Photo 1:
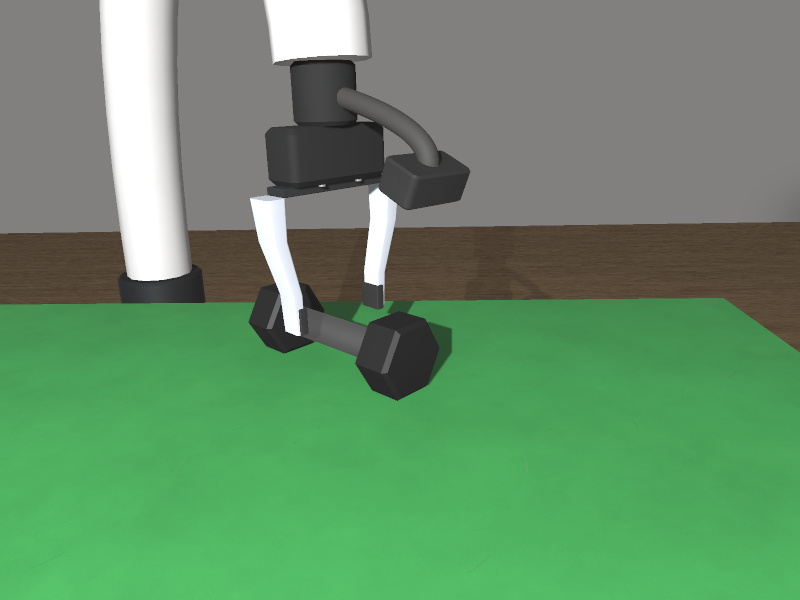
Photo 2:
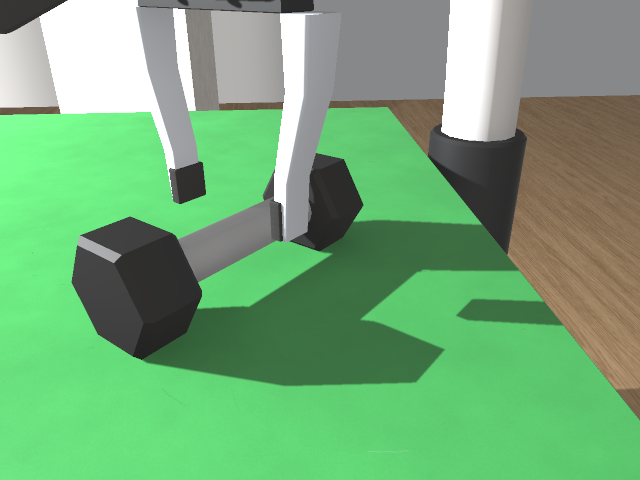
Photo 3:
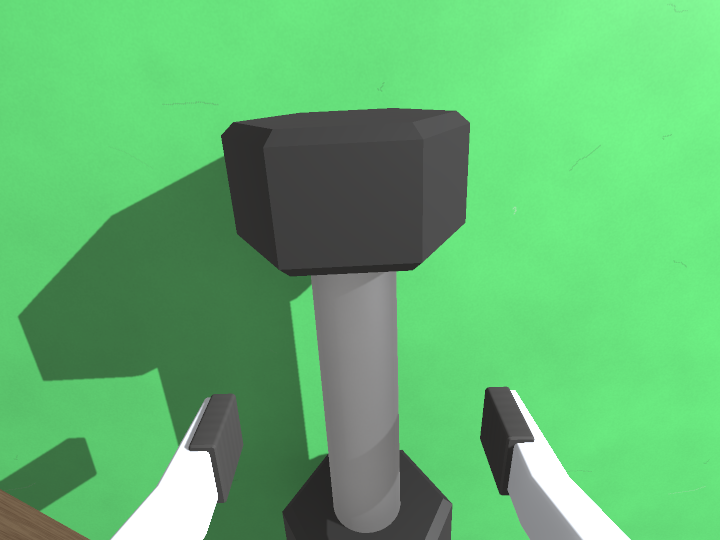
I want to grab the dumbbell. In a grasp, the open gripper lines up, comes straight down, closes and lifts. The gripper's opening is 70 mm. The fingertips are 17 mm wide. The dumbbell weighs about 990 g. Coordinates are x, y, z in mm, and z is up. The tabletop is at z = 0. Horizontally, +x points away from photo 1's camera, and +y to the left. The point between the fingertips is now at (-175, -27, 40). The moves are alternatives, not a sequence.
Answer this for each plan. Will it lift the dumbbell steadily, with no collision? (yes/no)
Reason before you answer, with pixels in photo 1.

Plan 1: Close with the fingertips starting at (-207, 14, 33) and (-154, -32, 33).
Open fingertips: (278, 343) and (345, 317)
Their height above the table: 33 mm
Way in: clear.
The fingers overlap it by 6 mm from their tips.
They meet a corner or a slope.
That's too steep for friction to hold.
Answer: no

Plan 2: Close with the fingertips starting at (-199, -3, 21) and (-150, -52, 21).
Open fingertips: (303, 353) and (370, 328)
Their height above the table: 21 mm
Way in: clear.
The fingers overlap it by 18 mm from their tips.
Width at the pads: 24 mm
Once gripped, the pads press on it head-on.
Weight: about 990 g
Center of mass: (338, 333), 0 mm horizontally from the middle of where it's gripped
The pads can hold that.
Answer: yes
